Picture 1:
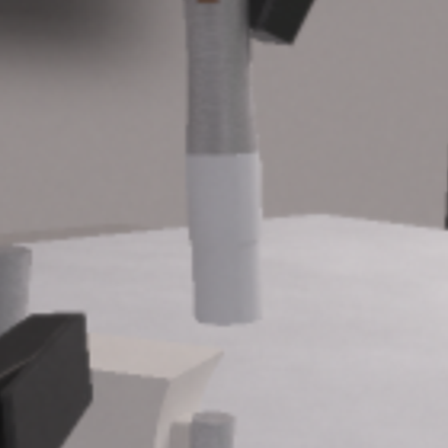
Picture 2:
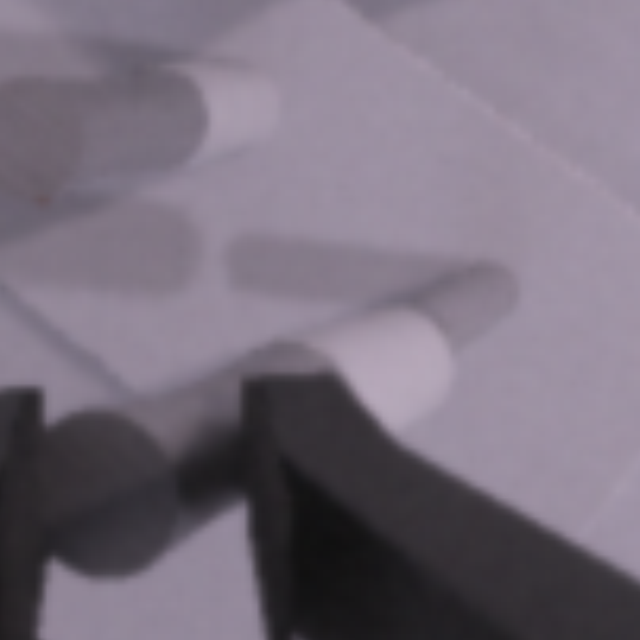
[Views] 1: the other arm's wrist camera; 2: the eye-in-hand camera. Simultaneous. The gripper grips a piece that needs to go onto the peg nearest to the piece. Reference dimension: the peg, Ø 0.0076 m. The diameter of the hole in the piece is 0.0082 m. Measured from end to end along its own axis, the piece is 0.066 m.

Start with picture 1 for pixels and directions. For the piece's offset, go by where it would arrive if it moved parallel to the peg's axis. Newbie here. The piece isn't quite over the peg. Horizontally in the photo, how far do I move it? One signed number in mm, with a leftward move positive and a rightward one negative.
+2.0 mm

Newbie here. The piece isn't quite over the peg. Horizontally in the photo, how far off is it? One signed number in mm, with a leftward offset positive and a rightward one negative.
-2.0 mm

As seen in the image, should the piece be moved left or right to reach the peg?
Left

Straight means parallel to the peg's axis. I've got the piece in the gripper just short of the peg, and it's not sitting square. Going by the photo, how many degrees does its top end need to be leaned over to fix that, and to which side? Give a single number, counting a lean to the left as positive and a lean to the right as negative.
-4.5°
